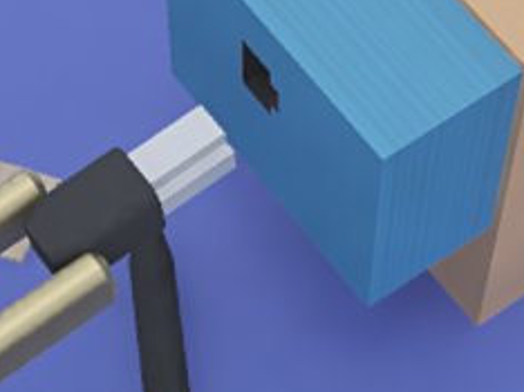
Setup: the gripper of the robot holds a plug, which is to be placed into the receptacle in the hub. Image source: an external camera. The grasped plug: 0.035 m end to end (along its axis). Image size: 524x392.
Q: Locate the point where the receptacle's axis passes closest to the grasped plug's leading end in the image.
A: (198, 112)
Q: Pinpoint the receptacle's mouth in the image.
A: (256, 77)
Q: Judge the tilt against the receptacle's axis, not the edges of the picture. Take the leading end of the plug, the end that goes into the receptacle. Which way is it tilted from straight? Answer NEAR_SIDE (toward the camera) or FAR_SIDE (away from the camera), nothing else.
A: NEAR_SIDE
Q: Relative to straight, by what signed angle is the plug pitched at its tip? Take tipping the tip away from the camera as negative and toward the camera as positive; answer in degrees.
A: +4°
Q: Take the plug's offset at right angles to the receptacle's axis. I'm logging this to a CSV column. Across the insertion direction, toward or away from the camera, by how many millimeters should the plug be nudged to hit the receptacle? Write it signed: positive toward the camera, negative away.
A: -2.0
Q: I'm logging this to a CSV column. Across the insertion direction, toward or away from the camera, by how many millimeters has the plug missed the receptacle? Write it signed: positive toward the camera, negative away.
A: 2.0
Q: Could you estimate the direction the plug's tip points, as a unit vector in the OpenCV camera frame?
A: [0.80, -0.56, 0.20]
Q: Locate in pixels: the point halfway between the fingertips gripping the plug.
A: (75, 230)
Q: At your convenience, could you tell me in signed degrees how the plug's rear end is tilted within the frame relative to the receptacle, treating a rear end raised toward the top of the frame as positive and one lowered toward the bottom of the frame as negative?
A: -3°
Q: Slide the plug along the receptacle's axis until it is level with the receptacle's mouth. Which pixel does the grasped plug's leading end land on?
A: (274, 99)
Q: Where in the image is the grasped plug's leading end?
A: (216, 135)
